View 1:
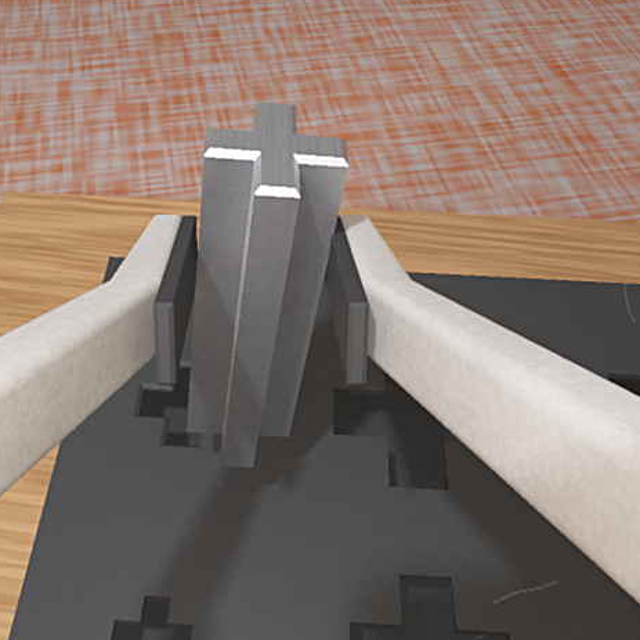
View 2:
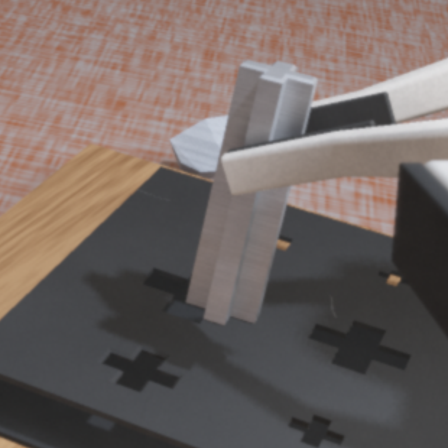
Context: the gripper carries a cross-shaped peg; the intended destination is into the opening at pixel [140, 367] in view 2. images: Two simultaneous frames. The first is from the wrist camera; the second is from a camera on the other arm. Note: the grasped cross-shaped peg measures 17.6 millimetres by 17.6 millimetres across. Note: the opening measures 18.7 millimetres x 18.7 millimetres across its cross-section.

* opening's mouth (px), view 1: (186, 402)
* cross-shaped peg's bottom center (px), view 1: (237, 423)
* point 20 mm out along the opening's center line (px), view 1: (180, 340)
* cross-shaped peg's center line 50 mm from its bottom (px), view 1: (266, 218)
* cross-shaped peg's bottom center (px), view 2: (221, 311)
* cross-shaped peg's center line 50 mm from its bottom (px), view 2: (266, 121)
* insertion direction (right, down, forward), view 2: [-0.12, 0.89, 0.44]
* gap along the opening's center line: 16 mm
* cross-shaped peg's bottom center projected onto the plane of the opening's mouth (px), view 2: (210, 365)
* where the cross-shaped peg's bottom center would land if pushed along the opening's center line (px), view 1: (238, 470)
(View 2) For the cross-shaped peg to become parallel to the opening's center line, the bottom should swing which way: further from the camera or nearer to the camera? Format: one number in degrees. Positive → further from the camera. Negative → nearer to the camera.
5.0
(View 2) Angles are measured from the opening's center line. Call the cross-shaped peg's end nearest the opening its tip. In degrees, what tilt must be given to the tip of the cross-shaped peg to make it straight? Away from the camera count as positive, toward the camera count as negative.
+5.0°
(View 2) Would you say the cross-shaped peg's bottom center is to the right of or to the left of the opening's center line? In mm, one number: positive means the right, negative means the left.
17
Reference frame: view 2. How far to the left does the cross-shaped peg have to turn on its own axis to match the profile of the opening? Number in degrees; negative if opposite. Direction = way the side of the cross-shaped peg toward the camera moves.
3.7
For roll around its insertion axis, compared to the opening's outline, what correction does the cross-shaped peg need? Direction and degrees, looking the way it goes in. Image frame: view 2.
Clockwise 3.7°
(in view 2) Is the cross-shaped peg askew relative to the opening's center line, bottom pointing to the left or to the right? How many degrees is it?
left, 1.3 degrees
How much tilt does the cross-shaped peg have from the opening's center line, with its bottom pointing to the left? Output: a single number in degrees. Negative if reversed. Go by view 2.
1.3
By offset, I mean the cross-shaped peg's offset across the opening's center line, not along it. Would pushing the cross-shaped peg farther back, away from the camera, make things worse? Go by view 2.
Yes
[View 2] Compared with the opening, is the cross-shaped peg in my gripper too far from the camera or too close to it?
It's too far from the camera.
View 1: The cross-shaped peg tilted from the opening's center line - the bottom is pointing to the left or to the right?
left
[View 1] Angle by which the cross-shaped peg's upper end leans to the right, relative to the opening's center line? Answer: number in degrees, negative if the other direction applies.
5.1
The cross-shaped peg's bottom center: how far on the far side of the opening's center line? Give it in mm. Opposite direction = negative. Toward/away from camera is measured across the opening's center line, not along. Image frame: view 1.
-16
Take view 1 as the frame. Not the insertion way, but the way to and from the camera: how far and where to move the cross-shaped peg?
16 mm farther from the camera
